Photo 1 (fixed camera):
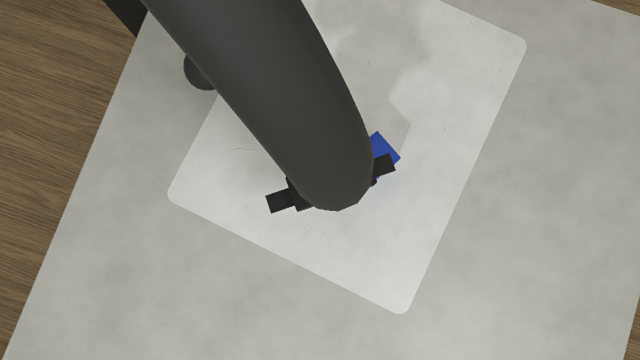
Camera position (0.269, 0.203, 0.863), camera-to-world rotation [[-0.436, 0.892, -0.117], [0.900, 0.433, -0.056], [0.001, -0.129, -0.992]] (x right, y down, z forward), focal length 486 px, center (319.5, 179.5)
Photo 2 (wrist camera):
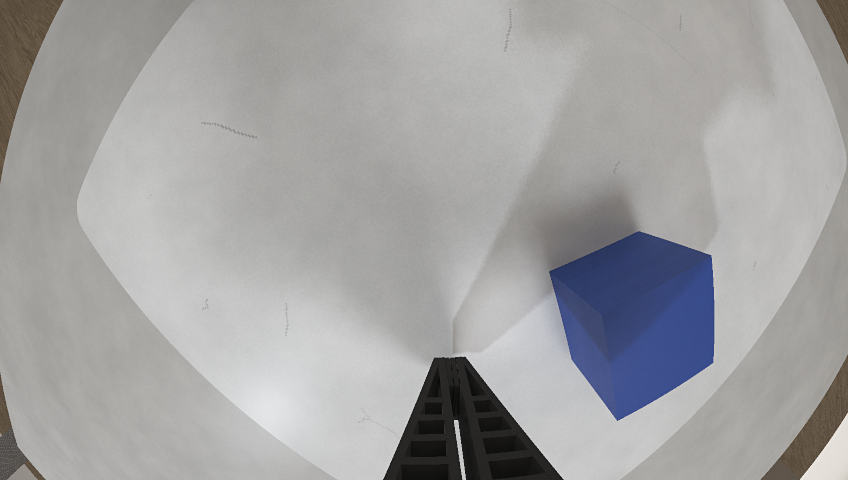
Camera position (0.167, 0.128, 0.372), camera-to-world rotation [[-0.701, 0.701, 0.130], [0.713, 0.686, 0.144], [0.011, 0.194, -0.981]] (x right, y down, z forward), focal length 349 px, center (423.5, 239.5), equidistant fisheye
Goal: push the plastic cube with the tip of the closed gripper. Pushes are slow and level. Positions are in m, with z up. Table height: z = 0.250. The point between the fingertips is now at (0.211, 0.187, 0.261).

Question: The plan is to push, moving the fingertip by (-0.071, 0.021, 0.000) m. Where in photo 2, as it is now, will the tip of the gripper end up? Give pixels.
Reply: (622, 278)

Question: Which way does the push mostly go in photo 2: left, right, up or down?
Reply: right

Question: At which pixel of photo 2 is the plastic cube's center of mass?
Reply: (634, 317)

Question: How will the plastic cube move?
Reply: It slides, and turns clockwise by about 30° (seen from above).
